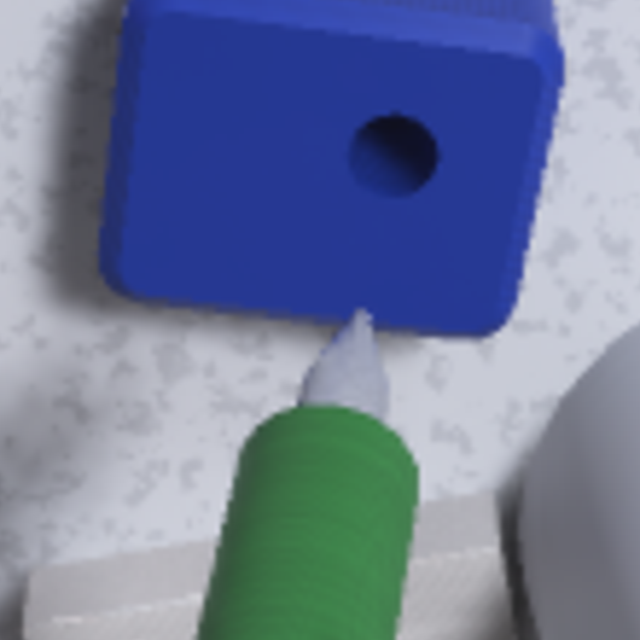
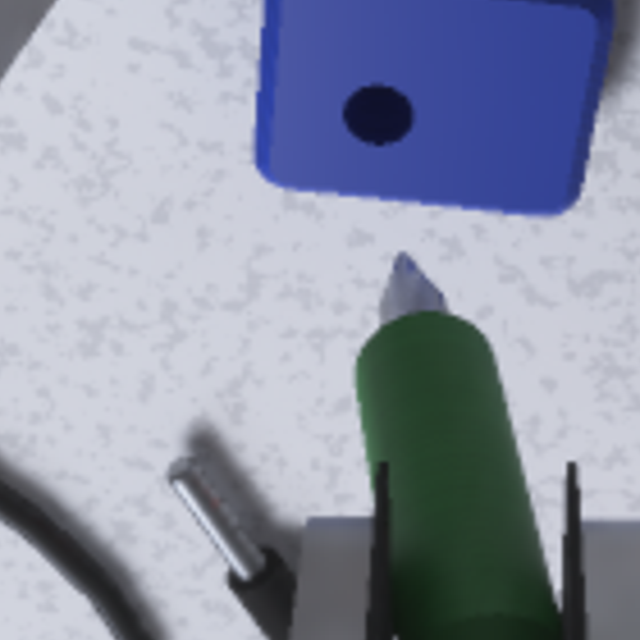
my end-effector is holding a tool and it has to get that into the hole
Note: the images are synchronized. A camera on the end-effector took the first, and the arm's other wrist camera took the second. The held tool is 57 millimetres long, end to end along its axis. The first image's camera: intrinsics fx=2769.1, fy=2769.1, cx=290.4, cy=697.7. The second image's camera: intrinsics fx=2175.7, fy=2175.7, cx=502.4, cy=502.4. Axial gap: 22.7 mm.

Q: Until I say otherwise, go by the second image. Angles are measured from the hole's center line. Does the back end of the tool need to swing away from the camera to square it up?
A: Yes
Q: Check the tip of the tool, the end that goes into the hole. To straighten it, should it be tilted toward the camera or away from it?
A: Toward the camera
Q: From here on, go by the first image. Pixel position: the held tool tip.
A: [361, 314]
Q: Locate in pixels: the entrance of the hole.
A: [392, 156]
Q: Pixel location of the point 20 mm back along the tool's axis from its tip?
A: [324, 498]
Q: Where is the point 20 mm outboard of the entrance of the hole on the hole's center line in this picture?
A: [402, 290]
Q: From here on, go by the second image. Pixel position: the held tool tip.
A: [401, 256]
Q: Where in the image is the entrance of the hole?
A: [378, 115]
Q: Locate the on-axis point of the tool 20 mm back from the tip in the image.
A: [428, 385]
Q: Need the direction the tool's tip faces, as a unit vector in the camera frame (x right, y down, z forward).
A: [-0.14, -0.60, 0.78]
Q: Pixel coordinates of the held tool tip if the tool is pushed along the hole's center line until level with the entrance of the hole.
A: [409, 112]
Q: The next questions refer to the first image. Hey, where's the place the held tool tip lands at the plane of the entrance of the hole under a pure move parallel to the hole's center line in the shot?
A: [353, 160]
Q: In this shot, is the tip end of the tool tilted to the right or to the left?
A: It's tilted to the right.
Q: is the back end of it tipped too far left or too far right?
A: left
